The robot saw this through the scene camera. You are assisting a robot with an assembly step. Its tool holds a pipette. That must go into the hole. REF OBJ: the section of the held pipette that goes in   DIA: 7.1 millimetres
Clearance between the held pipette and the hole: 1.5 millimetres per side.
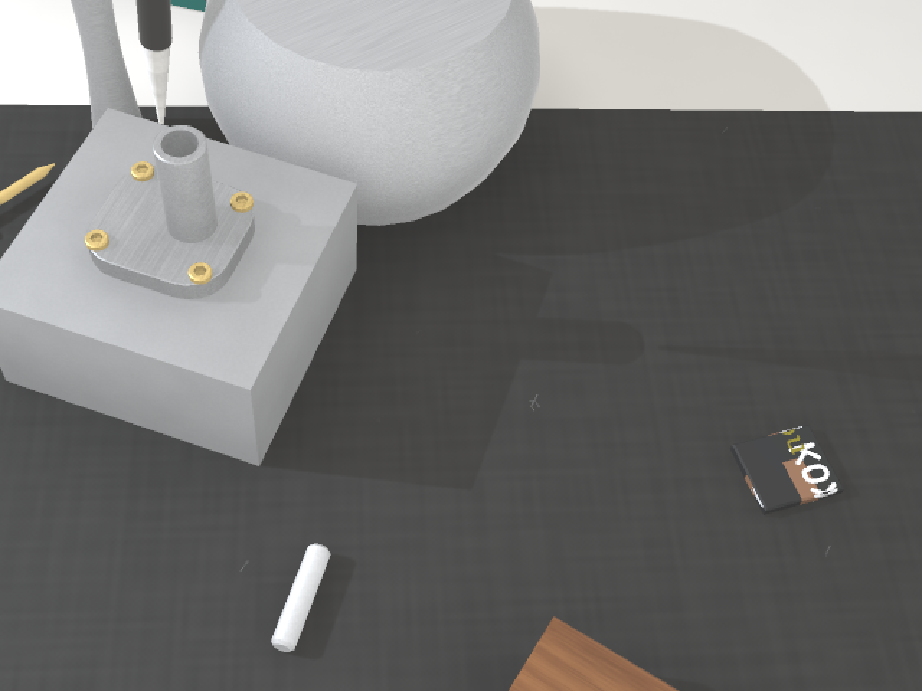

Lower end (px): (161, 122)
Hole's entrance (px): (179, 143)
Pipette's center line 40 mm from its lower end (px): (154, 12)
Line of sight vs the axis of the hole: 44°
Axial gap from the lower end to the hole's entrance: 9.2 mm
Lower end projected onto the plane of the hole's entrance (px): (165, 145)
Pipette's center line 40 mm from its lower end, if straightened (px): (141, 4)

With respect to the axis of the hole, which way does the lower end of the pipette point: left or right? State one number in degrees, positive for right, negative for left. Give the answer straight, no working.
-4

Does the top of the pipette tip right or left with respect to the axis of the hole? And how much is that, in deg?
Right, 4°

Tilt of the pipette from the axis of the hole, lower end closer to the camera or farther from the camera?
Farther

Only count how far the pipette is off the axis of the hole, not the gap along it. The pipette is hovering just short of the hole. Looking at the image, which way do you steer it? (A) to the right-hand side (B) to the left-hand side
A

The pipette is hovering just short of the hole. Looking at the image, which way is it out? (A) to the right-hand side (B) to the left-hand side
B
